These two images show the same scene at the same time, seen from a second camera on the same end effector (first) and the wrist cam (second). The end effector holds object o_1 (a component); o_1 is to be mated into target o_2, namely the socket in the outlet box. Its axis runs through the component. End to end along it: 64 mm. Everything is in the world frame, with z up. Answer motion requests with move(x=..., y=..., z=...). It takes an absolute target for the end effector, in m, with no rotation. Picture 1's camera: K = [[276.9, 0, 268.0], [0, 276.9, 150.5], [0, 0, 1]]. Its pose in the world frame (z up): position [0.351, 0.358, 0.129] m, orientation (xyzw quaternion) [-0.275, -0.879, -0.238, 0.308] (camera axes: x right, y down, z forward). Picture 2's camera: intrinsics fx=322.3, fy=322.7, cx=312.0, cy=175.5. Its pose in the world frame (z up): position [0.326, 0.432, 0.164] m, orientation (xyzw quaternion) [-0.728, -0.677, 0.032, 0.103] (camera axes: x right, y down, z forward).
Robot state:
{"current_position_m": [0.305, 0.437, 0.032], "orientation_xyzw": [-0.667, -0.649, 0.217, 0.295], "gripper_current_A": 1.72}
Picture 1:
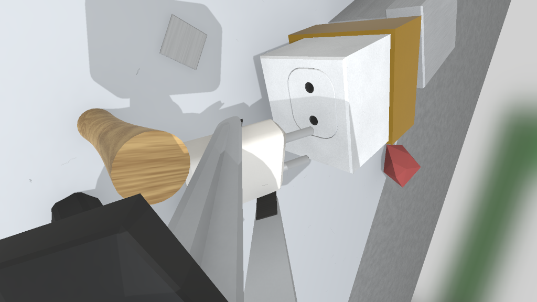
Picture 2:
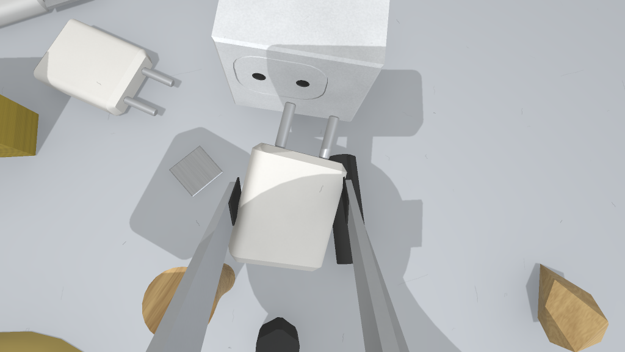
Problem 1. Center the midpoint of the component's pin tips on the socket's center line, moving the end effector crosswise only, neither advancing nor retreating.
move(x=0.302, y=0.422, z=0.023)
